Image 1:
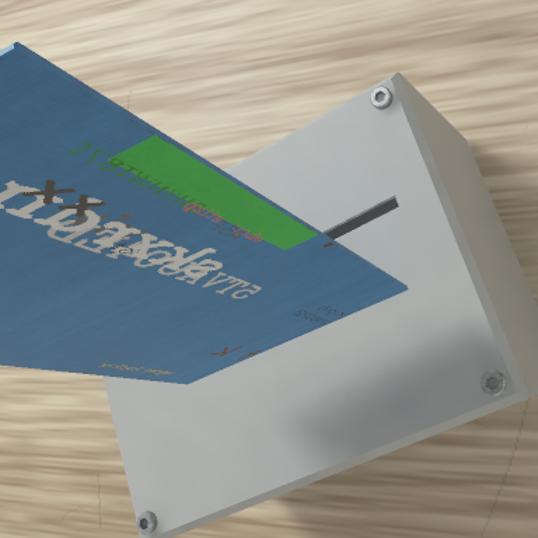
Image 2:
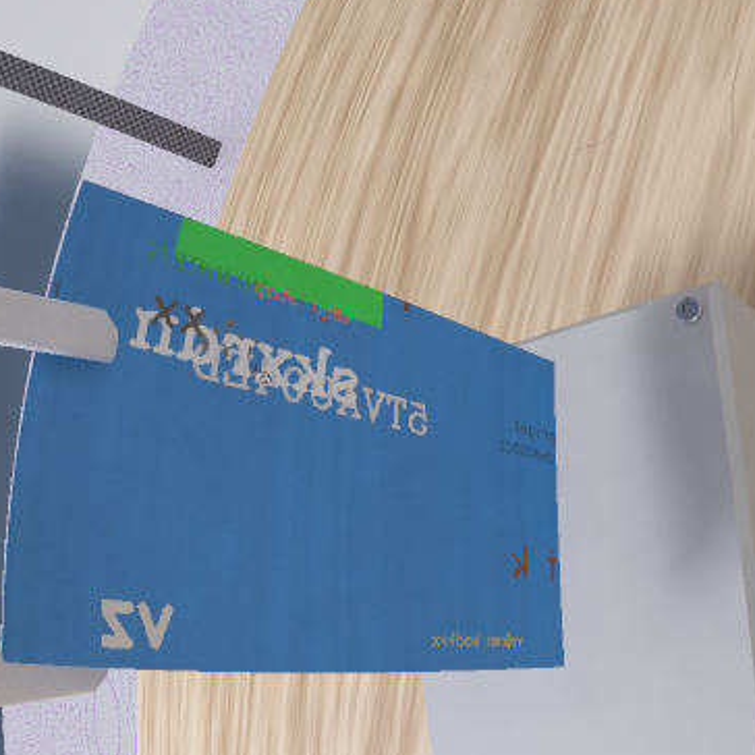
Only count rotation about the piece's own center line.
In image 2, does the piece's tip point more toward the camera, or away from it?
Away

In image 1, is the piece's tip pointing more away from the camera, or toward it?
Away

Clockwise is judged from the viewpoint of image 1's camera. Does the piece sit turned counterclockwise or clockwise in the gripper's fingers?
Counterclockwise

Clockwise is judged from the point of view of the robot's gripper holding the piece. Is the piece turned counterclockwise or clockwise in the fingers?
Counterclockwise
